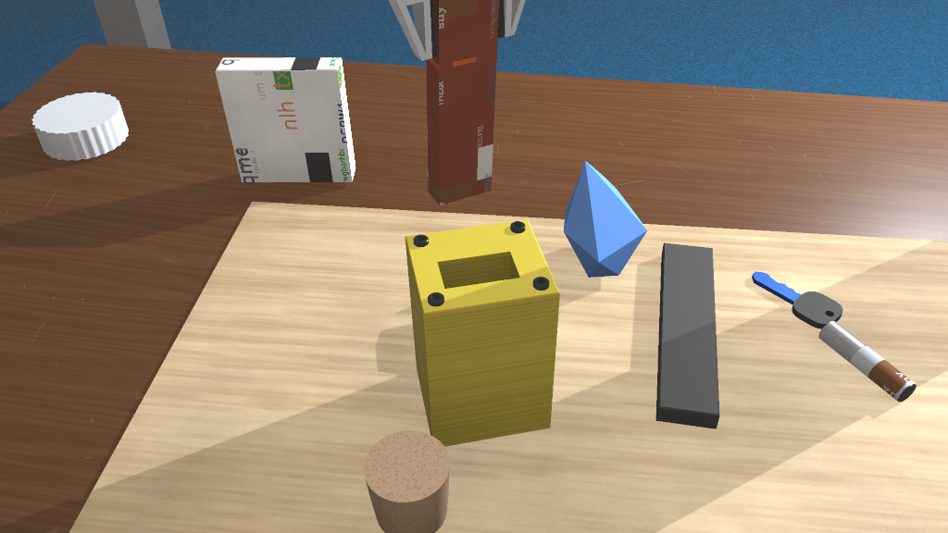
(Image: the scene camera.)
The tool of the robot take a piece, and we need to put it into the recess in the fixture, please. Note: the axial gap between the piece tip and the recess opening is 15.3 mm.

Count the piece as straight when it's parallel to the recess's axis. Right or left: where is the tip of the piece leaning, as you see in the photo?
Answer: left
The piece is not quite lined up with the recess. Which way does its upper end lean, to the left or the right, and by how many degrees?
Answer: To the right, 2°
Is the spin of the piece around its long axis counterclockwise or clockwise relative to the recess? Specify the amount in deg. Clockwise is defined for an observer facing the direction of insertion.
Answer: Counterclockwise, 17°
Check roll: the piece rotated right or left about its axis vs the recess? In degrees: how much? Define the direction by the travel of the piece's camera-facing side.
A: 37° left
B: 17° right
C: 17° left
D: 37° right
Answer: B
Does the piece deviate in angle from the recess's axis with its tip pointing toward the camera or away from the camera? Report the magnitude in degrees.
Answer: 0°
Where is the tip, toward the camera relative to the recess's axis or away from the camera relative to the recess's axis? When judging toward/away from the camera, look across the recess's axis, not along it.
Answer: Away
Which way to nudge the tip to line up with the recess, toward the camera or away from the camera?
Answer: Toward
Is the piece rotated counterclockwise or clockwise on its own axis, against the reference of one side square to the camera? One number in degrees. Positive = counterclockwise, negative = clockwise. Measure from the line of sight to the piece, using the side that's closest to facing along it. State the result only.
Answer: 28
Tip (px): [459, 192]
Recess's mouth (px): [478, 269]
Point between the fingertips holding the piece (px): [465, 44]
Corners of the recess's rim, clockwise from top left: [437, 261], [510, 251], [520, 277], [444, 288]
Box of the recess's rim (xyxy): [437, 251, 520, 288]
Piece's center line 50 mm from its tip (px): [461, 72]
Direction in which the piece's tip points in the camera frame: [-0.02, 0.77, 0.64]
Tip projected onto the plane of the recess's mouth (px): [460, 224]
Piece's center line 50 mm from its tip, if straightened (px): [455, 72]
